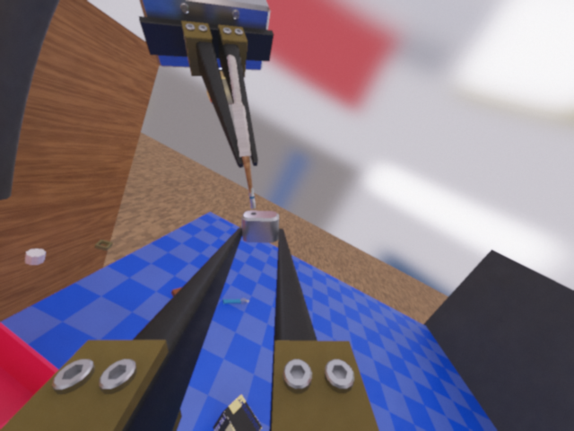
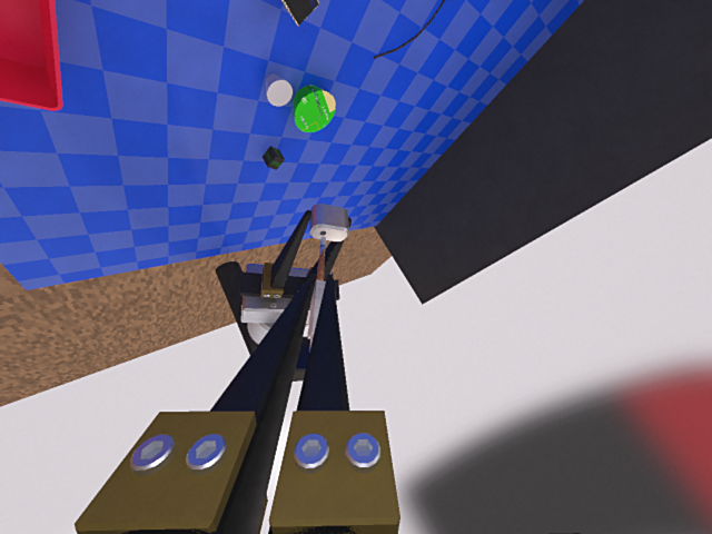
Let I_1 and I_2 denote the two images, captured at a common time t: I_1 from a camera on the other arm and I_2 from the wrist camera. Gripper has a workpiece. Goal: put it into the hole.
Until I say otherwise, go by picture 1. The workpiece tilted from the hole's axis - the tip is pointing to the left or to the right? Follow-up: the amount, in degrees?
Right, 7°
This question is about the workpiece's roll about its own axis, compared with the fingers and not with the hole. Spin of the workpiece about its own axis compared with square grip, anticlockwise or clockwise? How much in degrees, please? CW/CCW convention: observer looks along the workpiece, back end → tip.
Can't tell exactly from this view: probably between 28° clockwise and 38° anticlockwise. I'd look again from closer, or from another side.
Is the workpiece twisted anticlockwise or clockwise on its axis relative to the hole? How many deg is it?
Unclear from this view: probably between 23° clockwise and 42° anticlockwise. I'd look again from closer, or from another side.
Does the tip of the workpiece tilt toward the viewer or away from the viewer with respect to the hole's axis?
Toward
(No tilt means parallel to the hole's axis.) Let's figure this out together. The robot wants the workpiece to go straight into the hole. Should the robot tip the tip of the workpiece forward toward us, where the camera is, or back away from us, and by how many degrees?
Back away from us, 7 degrees.
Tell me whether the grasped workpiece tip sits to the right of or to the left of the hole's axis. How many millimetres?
0.0 mm
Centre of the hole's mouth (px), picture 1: (253, 213)
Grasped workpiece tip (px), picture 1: (253, 208)
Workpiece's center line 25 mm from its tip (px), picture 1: (247, 167)
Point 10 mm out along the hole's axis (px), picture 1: (253, 198)
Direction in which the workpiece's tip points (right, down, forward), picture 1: [0.10, 0.96, 0.25]
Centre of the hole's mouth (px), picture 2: (323, 233)
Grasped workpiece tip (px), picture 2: (323, 238)
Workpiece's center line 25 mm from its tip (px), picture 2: (320, 274)
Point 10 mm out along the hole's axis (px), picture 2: (323, 247)
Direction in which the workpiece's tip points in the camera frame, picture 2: [-0.01, -0.83, 0.56]
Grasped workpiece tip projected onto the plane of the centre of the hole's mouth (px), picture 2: (323, 233)
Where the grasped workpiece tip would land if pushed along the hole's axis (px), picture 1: (253, 213)
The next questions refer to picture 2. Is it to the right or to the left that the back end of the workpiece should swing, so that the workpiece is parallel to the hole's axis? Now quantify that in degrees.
Right, 5°
